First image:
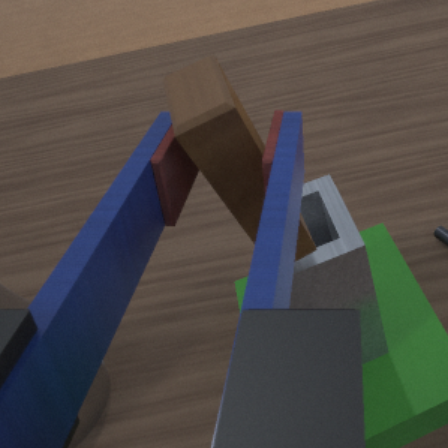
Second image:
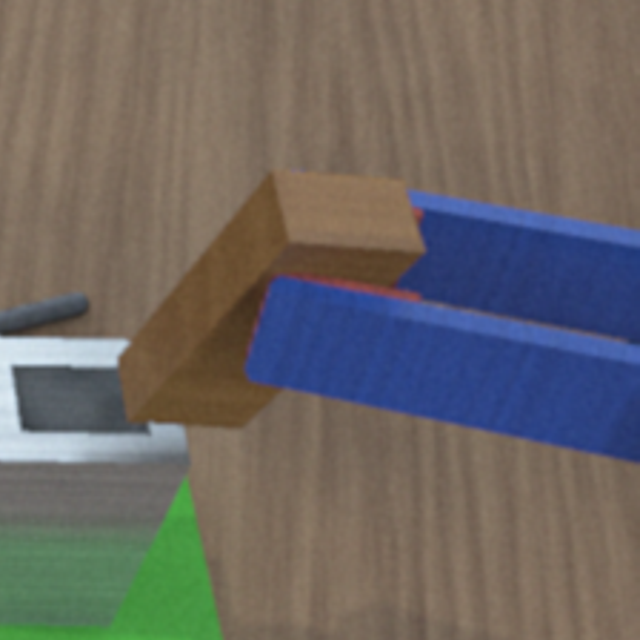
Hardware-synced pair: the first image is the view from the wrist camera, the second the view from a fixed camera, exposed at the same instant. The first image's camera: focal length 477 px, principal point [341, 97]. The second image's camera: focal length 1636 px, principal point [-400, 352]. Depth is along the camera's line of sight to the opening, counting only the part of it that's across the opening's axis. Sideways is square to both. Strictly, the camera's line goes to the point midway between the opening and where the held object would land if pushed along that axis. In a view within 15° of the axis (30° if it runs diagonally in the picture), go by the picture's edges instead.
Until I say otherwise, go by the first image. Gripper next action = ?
Tilt the gripped peg's upper end 8 degrees right and 8 degrees away from the camera, pivoting on its tip. Twist it 2 degrees clockwise, as seen from its upper end. Move the gripped peg 7 mm right and 13 mm away from the camera. Then slide it straight in.

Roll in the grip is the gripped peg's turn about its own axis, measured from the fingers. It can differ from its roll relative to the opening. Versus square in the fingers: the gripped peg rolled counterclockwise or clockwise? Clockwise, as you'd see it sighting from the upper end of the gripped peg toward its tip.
counterclockwise
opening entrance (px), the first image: [306, 221]
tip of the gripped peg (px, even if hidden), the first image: [286, 234]
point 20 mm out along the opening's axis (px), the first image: [292, 174]
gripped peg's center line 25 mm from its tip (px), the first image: [253, 182]
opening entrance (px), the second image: [79, 399]
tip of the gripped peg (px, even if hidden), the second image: [175, 396]
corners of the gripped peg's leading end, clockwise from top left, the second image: [121, 368], [219, 374], [230, 425], [130, 419]
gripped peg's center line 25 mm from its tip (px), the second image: [244, 321]
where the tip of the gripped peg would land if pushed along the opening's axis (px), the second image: [158, 433]
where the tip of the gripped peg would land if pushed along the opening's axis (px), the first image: [295, 259]
